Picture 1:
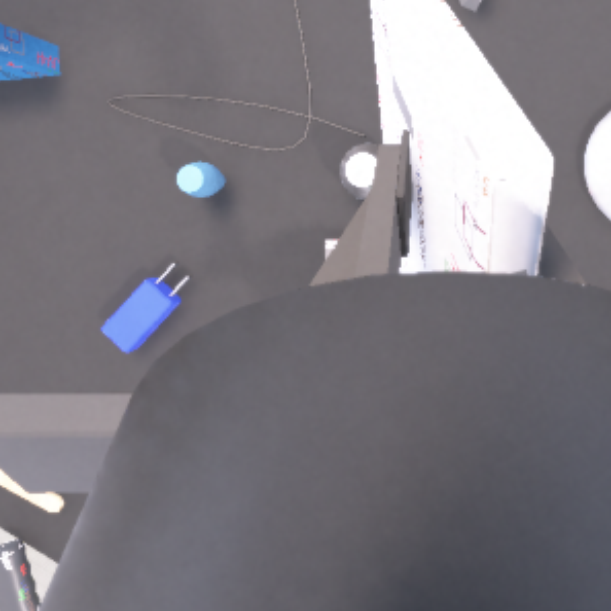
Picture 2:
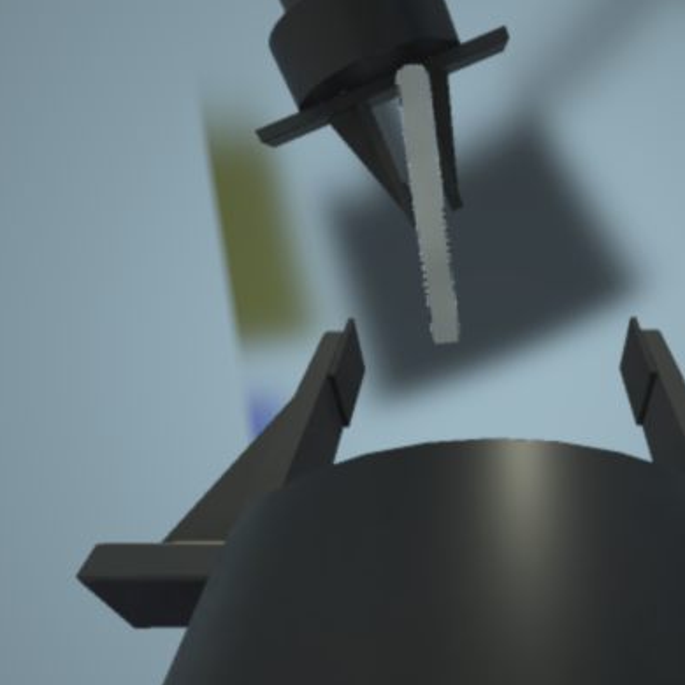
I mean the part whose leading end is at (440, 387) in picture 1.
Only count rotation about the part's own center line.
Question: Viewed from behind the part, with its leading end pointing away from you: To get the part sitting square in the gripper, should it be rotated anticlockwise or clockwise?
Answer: Clockwise
